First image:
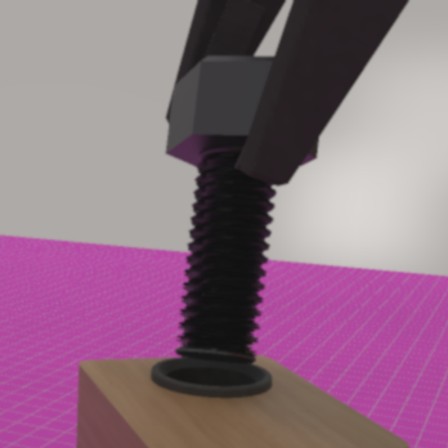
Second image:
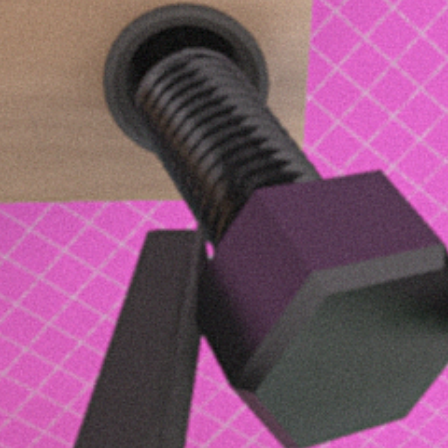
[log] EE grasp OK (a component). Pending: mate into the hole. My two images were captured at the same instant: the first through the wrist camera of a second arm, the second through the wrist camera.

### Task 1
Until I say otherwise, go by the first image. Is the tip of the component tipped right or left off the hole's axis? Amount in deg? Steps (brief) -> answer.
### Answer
Tip at (214, 358)
50 mm back along its center line: (239, 152)
If it were straight, that would be at (231, 141)
The difference has a component of 9.6 px right
At about 4.4 px/mm, that's 9.6 / 4.4 = 2.2 mm
Its tail end leans asin(2.2 / 50) = 3° that way, so its tip points left
Answer: 3 degrees left
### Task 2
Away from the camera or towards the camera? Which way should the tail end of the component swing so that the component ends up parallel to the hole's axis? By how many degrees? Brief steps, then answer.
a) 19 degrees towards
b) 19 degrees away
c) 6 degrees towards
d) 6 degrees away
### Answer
If it were straight, the component would be seen about 75° from end-on
It's seen about 94° from end-on
Its tail end leans 94 - 75 = 19° away from the camera, so its tip points towards the camera
Answer: a
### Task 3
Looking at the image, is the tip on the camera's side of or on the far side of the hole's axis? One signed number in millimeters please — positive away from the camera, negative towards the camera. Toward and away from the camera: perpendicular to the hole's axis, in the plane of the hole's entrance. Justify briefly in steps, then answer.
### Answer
The first image: tip at (214, 358), hole at (211, 371)
The second image: tip at (188, 96), hole at (187, 87)
Let g be the gap along the axis, d the offset away from the first image's camera, and s the offset to the right in the first image
s ≈ 0.6 mm
In the first image it looks 3.0 mm out along the axis: 0.96 g + 0.27 d = 3.0
In the second image it looks -0.1 mm across the axis (right is positive): 0.87 d - 0.5 s = -0.1
Solving: g = 3.1 mm, d = 0.2 mm
Answer: 0.2
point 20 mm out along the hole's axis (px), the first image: (217, 288)
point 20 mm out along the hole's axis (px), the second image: (194, 131)
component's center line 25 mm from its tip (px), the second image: (242, 176)
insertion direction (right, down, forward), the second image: [-0.22, -0.47, 0.86]
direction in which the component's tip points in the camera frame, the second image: [-0.46, -0.58, 0.67]
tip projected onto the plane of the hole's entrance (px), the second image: (188, 90)
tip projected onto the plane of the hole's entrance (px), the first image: (213, 371)
